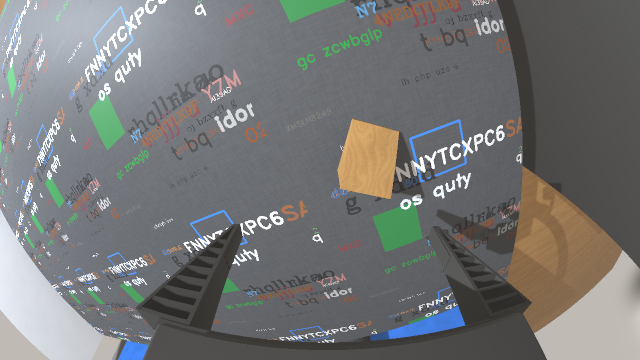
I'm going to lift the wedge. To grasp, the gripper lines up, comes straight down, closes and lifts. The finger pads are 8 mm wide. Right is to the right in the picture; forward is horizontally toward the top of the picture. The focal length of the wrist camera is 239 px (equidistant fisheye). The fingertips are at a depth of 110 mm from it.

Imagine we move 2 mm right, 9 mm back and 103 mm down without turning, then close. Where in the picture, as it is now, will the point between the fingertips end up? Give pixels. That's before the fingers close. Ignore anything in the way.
(333, 165)

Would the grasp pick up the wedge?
No

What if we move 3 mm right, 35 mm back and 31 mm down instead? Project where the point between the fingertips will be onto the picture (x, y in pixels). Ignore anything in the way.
(338, 245)

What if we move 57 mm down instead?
(333, 180)
